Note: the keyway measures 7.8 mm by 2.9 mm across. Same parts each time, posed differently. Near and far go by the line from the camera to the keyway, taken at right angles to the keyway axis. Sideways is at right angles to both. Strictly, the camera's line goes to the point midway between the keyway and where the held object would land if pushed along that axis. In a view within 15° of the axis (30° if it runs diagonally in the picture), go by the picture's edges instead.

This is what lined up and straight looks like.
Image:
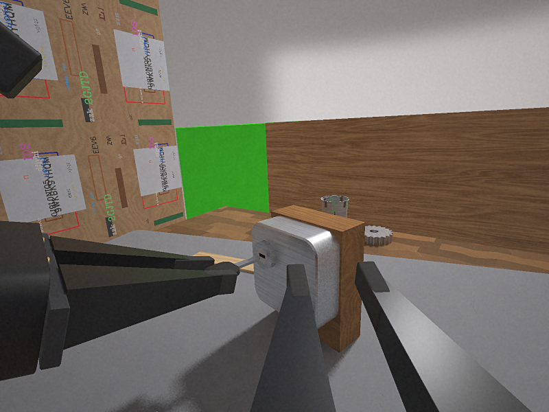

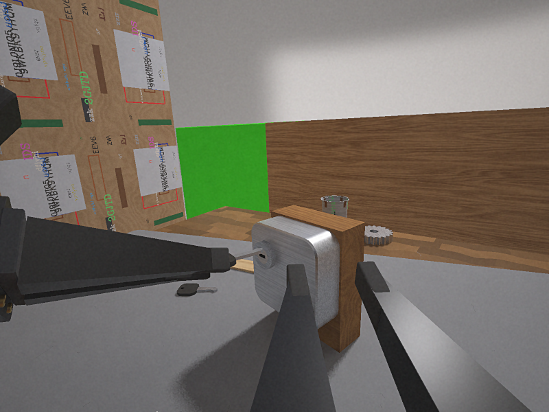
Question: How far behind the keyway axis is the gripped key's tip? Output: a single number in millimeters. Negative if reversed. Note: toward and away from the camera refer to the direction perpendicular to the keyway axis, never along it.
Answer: -20.0
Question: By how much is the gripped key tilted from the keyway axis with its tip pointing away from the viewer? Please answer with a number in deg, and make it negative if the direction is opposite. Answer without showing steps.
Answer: -11

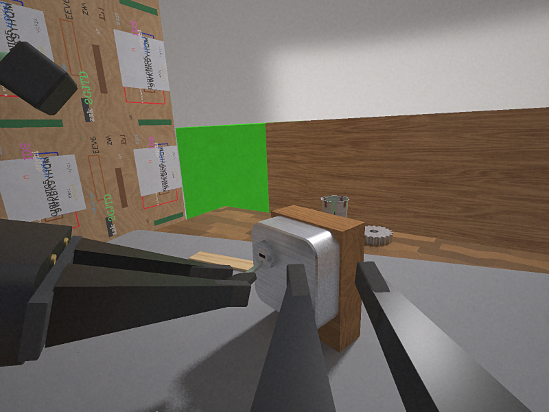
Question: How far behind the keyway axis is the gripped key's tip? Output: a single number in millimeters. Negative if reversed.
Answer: -0.3
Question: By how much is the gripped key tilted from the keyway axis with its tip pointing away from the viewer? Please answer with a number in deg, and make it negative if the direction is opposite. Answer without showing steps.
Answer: 21

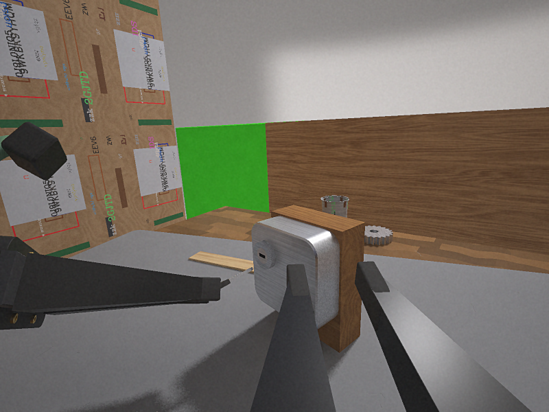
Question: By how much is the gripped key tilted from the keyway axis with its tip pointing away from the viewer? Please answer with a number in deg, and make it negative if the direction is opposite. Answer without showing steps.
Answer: -5

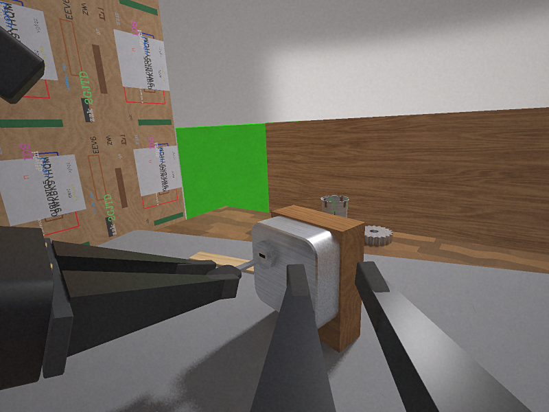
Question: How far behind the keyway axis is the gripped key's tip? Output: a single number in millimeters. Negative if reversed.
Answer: -0.3

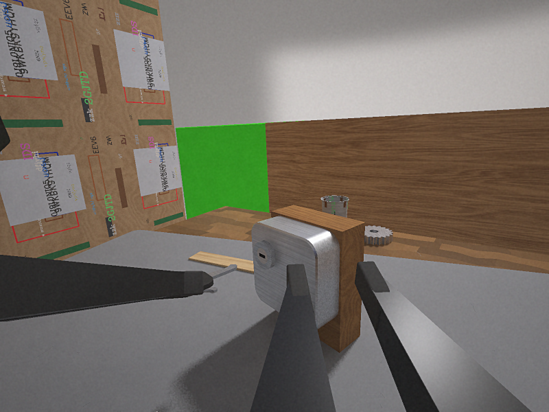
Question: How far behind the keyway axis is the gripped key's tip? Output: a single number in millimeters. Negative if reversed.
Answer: 0.0
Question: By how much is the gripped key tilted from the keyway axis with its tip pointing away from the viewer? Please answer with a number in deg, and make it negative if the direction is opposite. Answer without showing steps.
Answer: 0

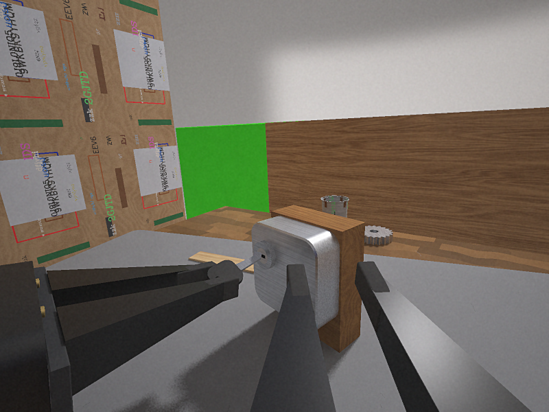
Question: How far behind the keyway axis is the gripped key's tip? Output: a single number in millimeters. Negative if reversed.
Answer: -3.6
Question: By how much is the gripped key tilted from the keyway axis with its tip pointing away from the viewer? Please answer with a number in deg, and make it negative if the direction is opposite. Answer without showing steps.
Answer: -4

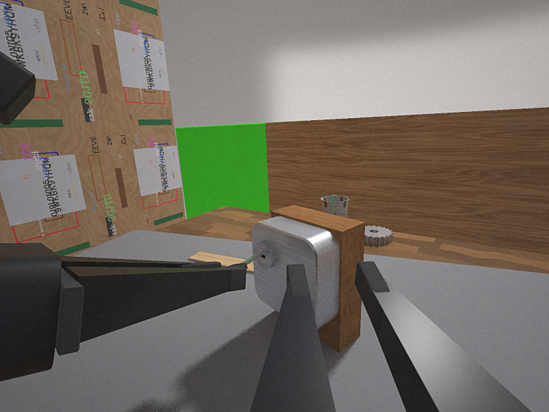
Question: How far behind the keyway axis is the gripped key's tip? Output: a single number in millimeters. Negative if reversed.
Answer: -1.1
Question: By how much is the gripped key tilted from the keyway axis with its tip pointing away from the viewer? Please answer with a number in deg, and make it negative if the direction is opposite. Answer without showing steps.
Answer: 8
